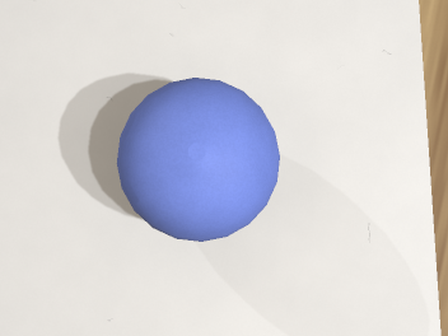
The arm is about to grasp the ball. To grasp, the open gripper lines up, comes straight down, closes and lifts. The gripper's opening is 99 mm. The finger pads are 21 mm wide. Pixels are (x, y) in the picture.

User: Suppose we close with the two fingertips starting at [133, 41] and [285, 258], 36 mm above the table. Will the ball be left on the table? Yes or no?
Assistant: No
